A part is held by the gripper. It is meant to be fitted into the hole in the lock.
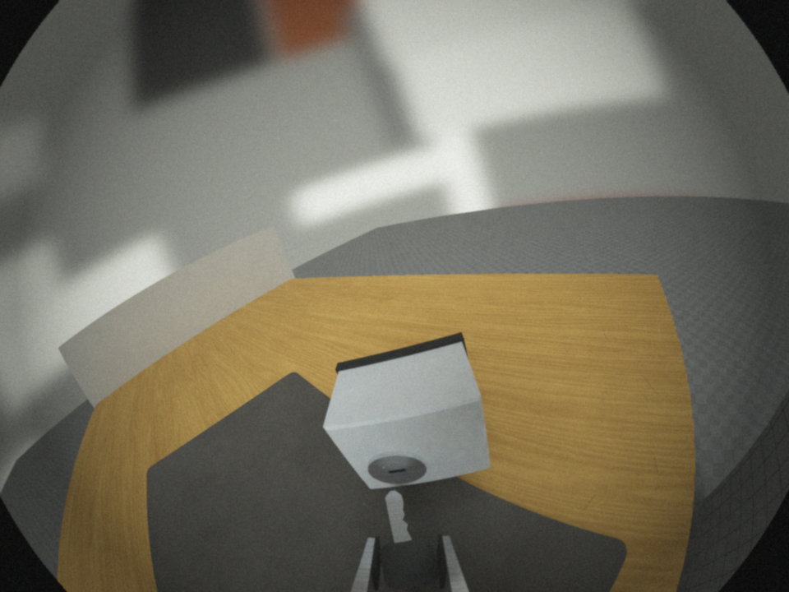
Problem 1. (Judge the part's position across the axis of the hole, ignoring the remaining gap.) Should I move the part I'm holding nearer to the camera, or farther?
I should move it nearer.

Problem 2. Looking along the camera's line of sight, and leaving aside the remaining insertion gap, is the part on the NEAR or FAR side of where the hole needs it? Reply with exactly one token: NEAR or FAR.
FAR

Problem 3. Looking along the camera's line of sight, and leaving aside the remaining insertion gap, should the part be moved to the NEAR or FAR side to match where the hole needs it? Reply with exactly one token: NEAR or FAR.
NEAR

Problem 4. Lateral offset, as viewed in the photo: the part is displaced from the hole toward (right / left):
Left

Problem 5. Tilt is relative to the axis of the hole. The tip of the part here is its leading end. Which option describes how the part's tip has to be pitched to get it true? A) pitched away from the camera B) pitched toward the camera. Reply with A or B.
A

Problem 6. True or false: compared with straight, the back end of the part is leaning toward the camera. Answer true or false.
false

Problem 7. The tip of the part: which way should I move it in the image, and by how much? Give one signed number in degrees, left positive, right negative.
-11°

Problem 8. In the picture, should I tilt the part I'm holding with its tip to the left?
No
